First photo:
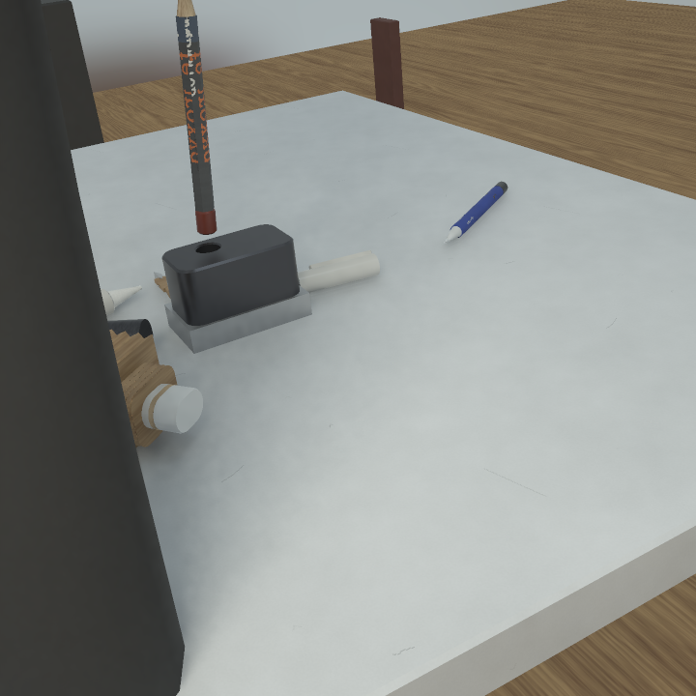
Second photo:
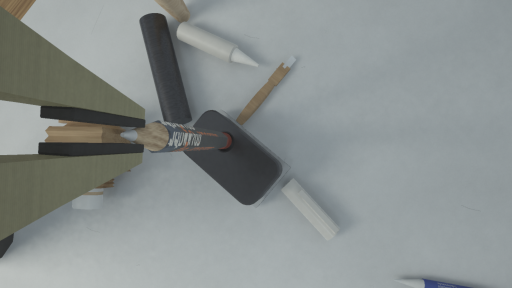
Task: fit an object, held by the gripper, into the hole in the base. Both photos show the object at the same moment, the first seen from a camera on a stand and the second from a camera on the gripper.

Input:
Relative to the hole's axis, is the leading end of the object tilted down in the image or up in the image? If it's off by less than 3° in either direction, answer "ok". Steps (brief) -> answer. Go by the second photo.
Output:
Leading end at (223, 140)
50 mm back along its center line: (204, 139)
If it were straight, that would be at (200, 133)
The difference has a component of 6.3 px down in the image
At about 1.94 px/mm, that's 6.3 / 1.94 = 3.2 mm
Its tail end leans asin(3.2 / 50) = 4° that way, so its leading end points up in the image
Final answer: Up
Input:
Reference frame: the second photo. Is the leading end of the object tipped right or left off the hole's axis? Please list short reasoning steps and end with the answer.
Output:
Leading end at (223, 140)
50 mm back along its center line: (204, 139)
If it were straight, that would be at (200, 133)
The difference has a component of 4.2 px right
At about 1.88 px/mm, that's 4.2 / 1.88 = 2.2 mm
Its tail end leans asin(2.2 / 50) = 3° that way, so its leading end points left
Final answer: Left
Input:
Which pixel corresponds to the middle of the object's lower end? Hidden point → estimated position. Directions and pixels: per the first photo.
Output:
(207, 232)
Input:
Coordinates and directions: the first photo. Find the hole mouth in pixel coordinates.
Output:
(207, 247)
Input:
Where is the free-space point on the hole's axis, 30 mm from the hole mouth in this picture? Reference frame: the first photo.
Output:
(198, 195)
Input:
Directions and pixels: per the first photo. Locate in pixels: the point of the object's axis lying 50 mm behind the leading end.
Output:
(198, 141)
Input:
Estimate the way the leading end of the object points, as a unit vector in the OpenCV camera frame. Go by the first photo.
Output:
[0.01, 0.88, 0.47]
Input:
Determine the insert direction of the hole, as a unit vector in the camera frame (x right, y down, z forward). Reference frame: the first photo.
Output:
[0.09, 0.87, 0.48]
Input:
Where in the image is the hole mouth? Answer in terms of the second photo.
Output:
(223, 141)
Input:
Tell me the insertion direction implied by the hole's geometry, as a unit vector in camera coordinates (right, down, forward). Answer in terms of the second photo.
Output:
[0.15, 0.07, 0.99]
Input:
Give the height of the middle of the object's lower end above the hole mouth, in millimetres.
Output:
8.4 mm
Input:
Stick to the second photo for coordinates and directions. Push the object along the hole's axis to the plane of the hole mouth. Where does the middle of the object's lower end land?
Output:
(226, 141)
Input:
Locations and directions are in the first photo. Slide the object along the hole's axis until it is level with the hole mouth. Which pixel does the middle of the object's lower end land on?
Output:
(209, 246)
